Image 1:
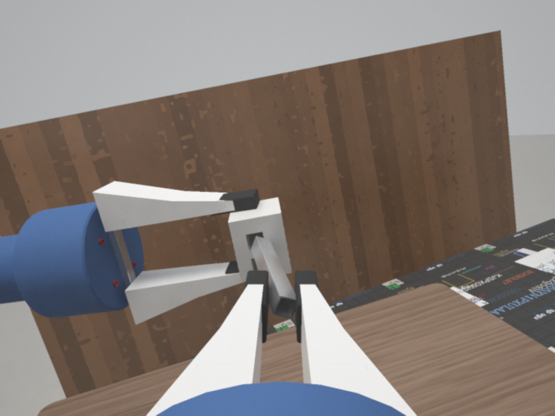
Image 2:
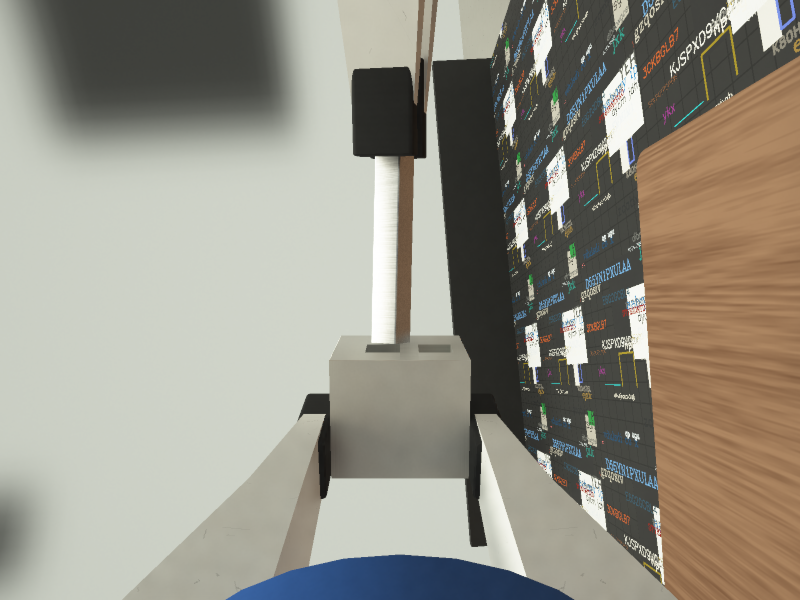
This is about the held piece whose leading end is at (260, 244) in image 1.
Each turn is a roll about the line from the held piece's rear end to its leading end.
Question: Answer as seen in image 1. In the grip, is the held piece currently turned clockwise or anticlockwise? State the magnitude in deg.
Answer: clockwise, 21°

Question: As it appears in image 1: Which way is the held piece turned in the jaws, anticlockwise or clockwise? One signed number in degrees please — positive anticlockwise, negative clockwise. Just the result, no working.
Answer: -21

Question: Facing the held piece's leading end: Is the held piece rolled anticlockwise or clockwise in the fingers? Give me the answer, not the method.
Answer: anticlockwise

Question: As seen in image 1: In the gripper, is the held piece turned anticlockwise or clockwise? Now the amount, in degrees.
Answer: clockwise, 21°
